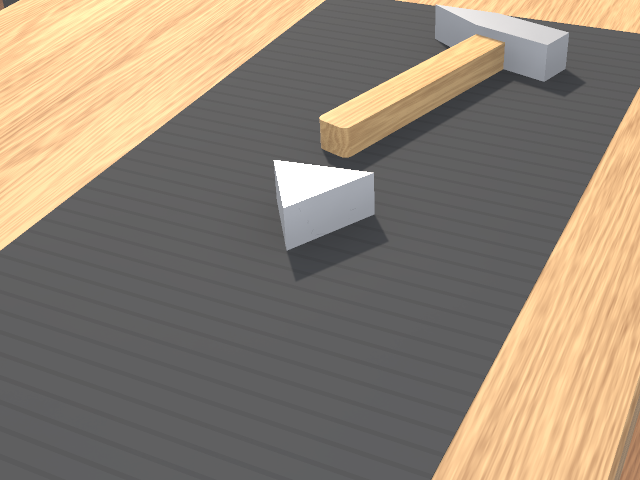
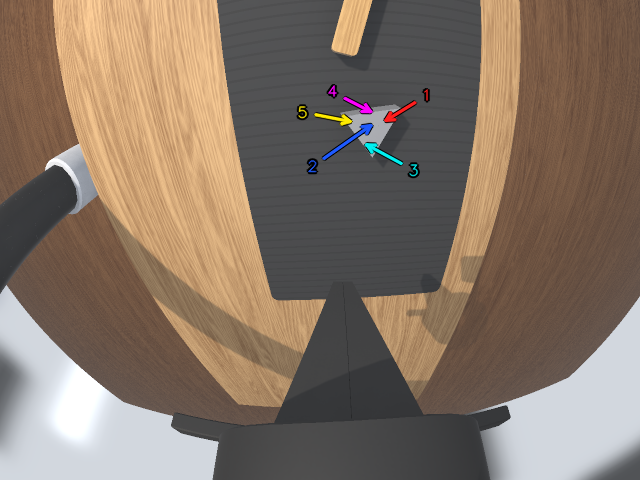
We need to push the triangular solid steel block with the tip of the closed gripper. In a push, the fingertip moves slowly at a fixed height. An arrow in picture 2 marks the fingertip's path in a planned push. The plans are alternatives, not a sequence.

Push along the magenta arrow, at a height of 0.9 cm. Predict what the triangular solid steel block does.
It slides, and turns clockwise by about 15° (seen from above).

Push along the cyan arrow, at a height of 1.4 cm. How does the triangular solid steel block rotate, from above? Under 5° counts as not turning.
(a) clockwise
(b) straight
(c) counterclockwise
a
